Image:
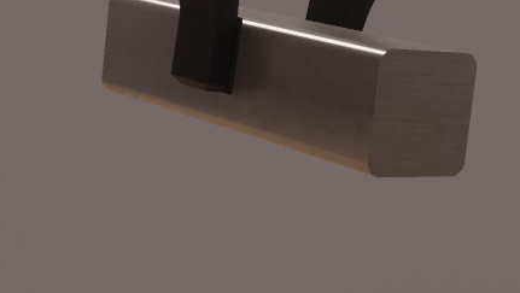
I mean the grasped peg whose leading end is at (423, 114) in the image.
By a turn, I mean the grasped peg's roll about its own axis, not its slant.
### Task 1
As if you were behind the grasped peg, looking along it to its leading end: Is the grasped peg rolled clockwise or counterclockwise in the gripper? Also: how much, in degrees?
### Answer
3° clockwise
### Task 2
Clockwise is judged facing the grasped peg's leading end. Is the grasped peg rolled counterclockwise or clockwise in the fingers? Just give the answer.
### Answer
counterclockwise
